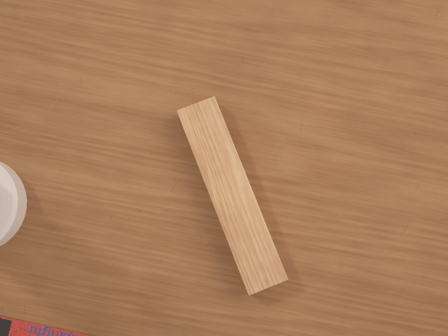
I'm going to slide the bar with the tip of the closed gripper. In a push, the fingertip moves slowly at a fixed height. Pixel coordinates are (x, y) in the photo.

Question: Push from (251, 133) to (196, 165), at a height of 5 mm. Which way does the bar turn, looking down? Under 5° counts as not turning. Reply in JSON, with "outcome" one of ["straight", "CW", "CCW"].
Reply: {"outcome": "CCW"}

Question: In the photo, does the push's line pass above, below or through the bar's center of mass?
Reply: Above it
